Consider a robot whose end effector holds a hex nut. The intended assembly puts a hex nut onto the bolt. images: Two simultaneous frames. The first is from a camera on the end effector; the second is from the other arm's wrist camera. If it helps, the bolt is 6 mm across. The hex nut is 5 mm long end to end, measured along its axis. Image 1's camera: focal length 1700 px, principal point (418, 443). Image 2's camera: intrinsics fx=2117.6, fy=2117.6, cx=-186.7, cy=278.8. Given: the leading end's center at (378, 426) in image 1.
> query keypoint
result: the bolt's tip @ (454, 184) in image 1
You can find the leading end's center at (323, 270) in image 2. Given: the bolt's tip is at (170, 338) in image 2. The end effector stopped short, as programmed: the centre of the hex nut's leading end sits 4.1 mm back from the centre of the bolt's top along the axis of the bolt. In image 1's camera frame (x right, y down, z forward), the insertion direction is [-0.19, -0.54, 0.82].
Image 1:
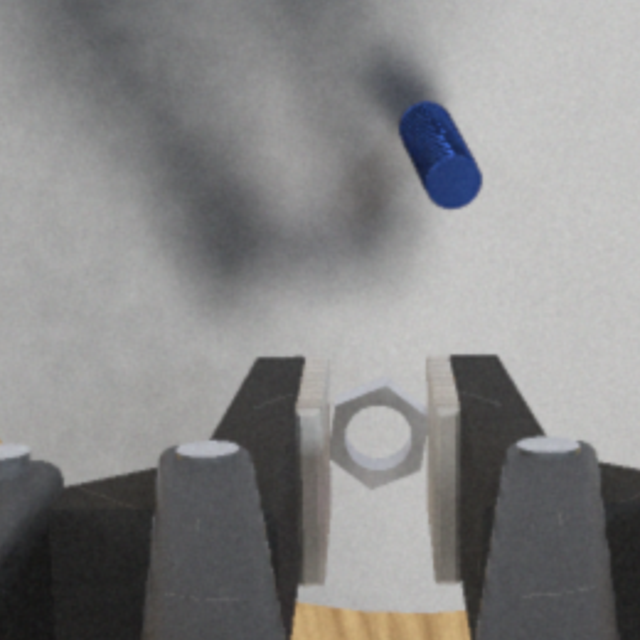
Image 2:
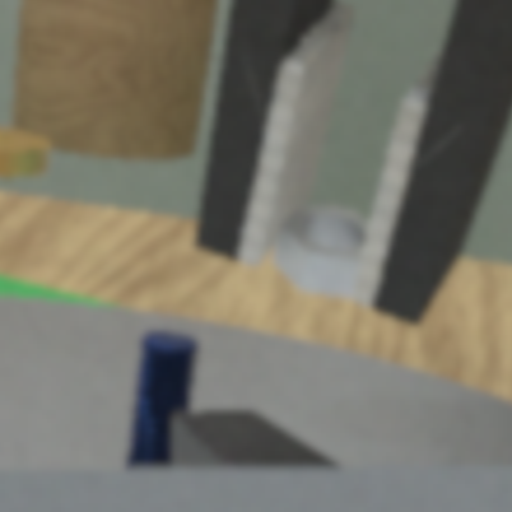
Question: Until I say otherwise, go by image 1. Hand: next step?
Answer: Tilt the hex nut's rear end 2° to the right and 21° away from the viewer, pivoting on its leading end. Move the hex nut 16.4 mm to the right and 20.8 mm toward the viewer. Then slide it straight on.
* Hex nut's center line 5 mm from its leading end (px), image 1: (378, 438)
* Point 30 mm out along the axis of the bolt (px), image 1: (528, 332)
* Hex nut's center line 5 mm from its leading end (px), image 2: (332, 232)
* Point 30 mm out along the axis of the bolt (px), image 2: (208, 39)
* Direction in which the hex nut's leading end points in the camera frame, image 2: [-0.07, 0.81, 0.58]
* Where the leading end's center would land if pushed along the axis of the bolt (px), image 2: (317, 306)
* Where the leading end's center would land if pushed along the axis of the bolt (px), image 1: (371, 406)

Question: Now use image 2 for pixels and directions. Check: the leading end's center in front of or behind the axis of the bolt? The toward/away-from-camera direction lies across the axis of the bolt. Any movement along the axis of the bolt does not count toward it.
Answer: Behind

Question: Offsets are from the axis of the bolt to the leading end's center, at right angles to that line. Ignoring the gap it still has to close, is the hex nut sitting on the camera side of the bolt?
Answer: No
